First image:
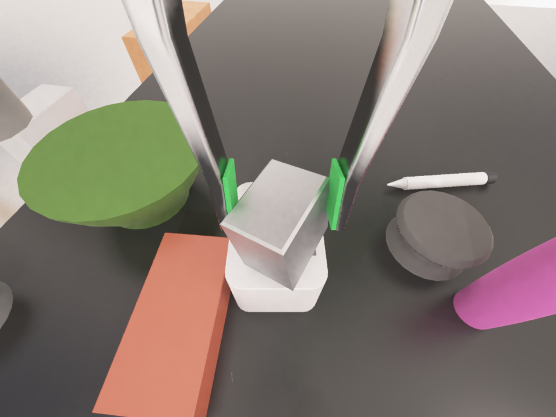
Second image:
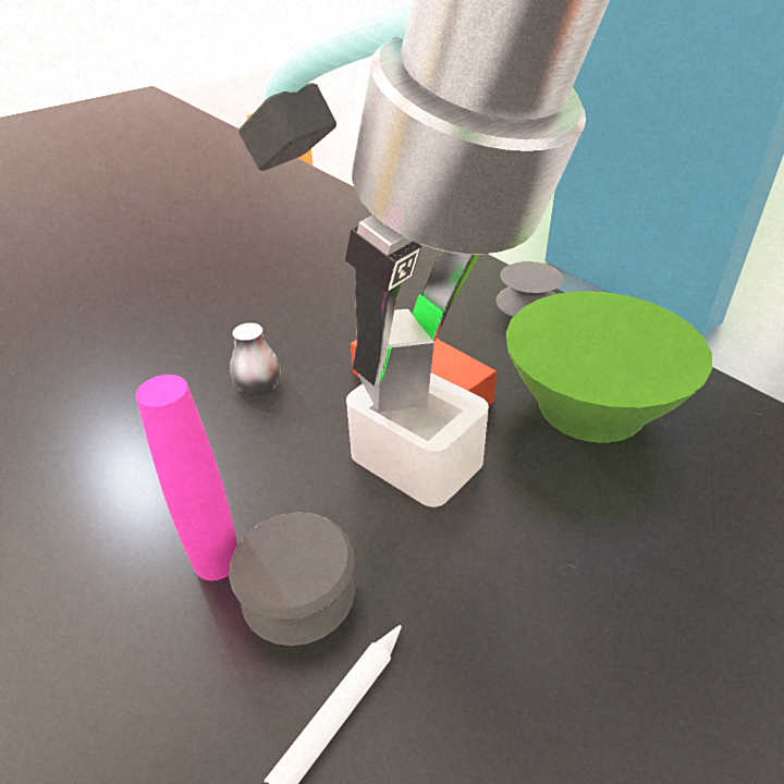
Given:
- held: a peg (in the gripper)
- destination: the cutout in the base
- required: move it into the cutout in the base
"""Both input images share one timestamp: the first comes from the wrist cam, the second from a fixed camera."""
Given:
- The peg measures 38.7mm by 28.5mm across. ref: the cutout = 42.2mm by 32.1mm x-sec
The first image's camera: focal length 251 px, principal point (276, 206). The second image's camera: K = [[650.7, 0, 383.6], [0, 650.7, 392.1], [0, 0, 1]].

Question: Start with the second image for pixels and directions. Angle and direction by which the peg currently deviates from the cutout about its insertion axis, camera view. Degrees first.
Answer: 31° clockwise
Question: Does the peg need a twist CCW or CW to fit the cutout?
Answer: It needs a 31° twist CCW.
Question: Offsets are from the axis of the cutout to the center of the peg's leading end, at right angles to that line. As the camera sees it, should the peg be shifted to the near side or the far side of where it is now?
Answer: the near side
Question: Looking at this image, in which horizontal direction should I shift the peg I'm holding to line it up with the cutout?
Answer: To the right.
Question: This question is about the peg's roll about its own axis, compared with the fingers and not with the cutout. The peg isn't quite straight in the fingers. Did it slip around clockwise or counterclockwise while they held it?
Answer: It slipped around clockwise, 31 degrees.
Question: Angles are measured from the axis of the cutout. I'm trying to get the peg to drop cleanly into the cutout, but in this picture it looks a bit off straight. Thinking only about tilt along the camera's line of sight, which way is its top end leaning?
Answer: Away from the camera
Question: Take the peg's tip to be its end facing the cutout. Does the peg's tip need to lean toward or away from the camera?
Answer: It needs to lean away from the camera.
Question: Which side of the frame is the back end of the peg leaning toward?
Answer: Right
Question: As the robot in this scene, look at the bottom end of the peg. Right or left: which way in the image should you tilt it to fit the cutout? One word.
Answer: right
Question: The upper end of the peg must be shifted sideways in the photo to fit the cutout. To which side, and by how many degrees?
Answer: Left, 5°
